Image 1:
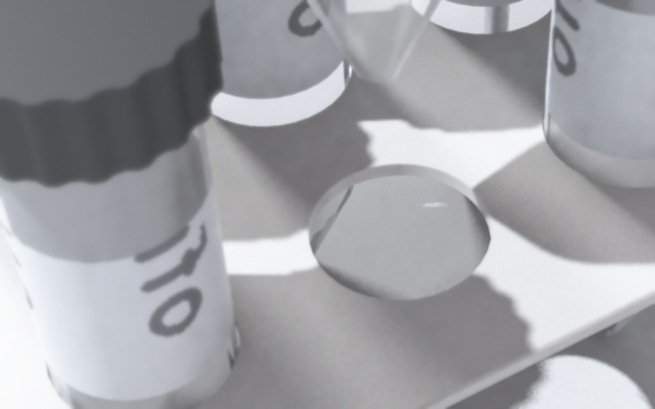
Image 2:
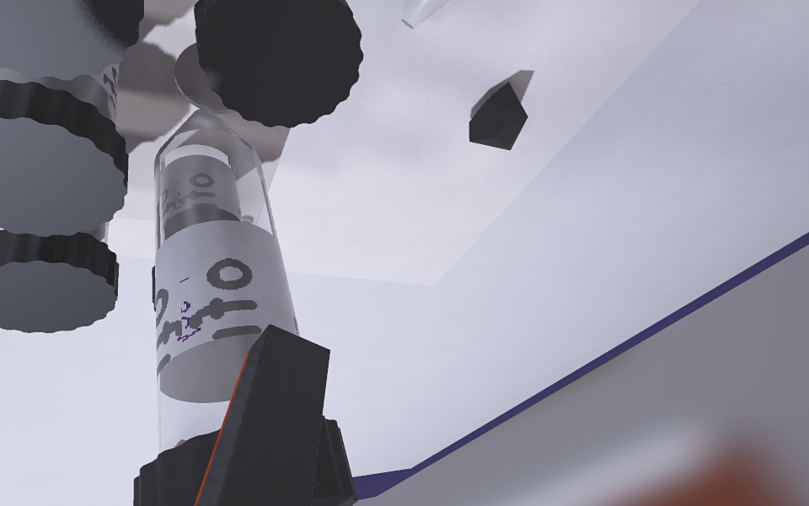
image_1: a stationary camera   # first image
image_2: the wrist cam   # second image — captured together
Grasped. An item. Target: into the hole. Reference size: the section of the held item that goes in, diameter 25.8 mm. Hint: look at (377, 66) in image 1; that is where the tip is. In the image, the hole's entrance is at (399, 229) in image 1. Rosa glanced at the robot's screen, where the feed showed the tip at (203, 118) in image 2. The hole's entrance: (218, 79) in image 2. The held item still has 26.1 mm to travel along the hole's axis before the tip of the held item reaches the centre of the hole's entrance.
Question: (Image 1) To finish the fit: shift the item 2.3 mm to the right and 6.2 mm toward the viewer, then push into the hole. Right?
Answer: Yes. It's already straight, so go ahead.
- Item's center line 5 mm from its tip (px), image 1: (376, 38)
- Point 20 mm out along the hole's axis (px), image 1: (397, 130)
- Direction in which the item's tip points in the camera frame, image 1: [0.05, 0.68, 0.73]
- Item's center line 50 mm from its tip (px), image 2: (219, 247)
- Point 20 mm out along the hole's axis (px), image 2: (224, 114)
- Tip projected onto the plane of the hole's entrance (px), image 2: (198, 71)
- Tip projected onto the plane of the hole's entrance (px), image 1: (382, 198)
